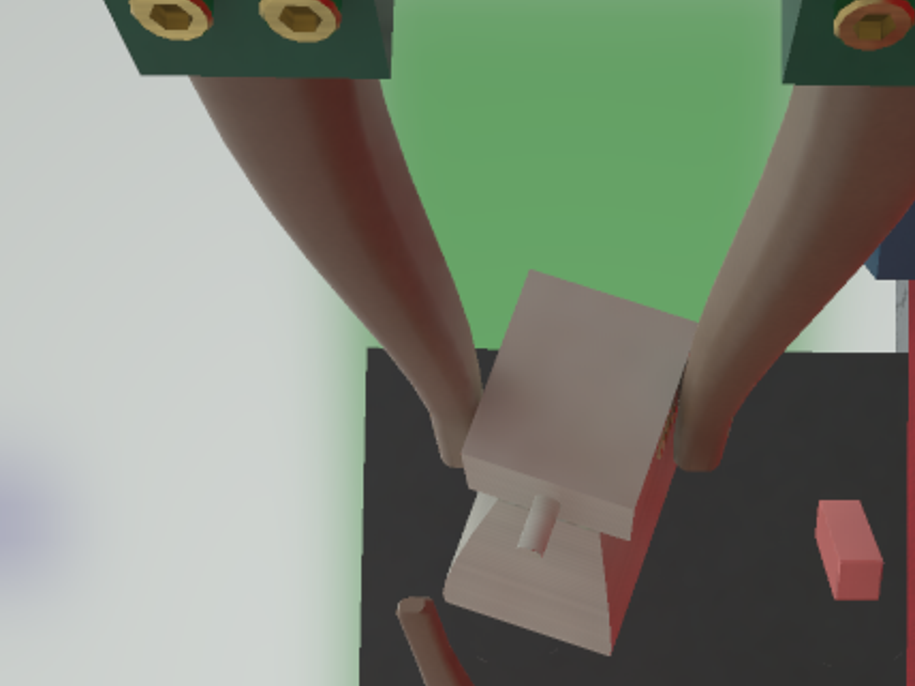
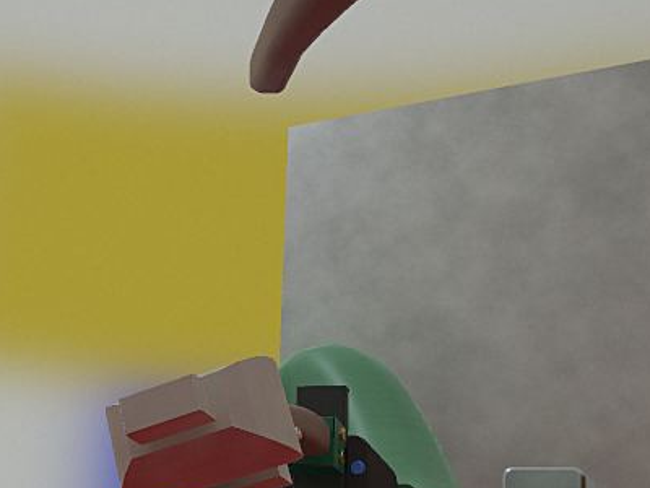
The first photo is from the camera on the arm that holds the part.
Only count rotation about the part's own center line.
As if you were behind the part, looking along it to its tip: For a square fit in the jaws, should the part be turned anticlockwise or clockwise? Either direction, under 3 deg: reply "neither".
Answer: Anticlockwise
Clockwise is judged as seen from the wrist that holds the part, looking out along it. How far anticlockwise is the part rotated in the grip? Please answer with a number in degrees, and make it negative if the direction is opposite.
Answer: -18
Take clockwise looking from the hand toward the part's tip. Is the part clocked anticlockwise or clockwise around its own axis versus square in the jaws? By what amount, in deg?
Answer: 18 deg clockwise
